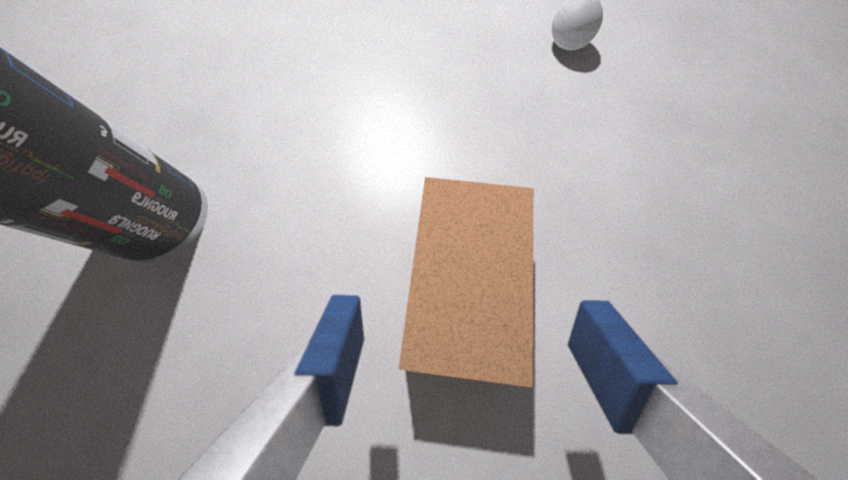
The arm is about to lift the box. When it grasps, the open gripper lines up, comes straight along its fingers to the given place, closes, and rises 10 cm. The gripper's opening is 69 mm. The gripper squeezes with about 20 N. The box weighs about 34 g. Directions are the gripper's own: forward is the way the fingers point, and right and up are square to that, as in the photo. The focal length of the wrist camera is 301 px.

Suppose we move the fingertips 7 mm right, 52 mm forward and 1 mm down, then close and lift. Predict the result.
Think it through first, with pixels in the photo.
Open fingertips: [399, 247] and [541, 249]
Their height above the table: 15 mm
Way in: clear.
The fingers overlap it by 34 mm from their tips.
Width at the pads: 52 mm
Once gripped, the pads press on it head-on.
Weight: about 34 g
Center of mass: [467, 277]
The pads can hold that.
Answer: It's held firmly, and lifts cleanly.
